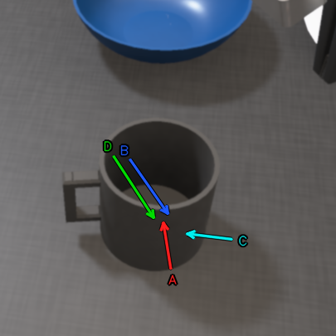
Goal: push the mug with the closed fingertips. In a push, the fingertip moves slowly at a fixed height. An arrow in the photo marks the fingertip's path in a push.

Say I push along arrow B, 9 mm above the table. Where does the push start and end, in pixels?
From [130, 159] to [167, 213]

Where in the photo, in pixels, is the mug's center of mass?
[147, 201]

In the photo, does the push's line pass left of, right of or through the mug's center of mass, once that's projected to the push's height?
Right of it

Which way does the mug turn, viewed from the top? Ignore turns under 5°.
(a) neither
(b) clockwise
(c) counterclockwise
b
